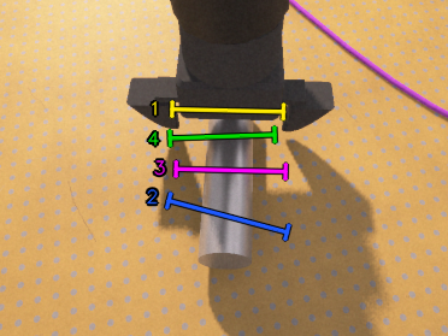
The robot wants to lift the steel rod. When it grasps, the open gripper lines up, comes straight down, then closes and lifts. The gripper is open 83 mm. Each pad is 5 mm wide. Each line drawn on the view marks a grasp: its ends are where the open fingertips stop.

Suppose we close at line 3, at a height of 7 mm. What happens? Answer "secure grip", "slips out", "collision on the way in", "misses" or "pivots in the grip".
secure grip
